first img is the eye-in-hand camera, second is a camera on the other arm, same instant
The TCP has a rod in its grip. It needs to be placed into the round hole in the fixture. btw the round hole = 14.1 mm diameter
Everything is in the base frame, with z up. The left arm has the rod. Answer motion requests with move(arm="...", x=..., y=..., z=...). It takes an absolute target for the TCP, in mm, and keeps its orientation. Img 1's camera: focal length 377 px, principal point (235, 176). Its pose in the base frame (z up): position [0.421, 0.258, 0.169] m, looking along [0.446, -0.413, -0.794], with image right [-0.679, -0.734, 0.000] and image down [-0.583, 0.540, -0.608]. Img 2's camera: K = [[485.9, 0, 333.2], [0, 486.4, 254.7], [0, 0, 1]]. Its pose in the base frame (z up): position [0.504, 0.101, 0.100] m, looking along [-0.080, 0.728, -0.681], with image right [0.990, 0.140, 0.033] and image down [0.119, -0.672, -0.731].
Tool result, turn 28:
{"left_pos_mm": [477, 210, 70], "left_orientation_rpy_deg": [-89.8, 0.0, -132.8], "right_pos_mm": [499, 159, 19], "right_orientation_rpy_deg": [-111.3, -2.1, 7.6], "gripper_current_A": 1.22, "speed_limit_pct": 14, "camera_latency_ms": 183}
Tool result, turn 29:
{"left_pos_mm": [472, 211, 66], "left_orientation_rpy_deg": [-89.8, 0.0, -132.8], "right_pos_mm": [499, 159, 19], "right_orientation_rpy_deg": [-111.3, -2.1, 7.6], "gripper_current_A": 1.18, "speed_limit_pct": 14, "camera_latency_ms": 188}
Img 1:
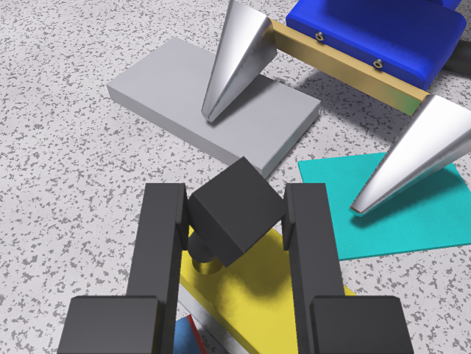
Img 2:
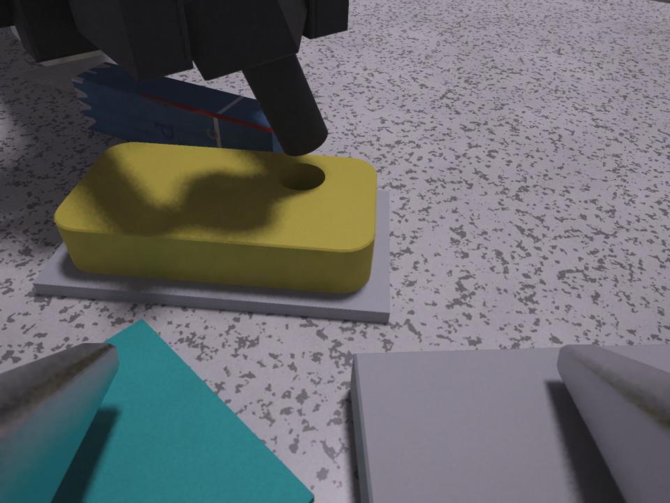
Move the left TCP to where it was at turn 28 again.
move(arm="left", x=477, y=210, z=70)
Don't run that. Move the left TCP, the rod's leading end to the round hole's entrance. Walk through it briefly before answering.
Now at [472, 211, 66]
Move by [-1, -1, -12]
x: 472 - 1 = 471
y: 211 - 1 = 210
z: 66 - 12 = 54
Final answer: move(arm="left", x=471, y=210, z=54)
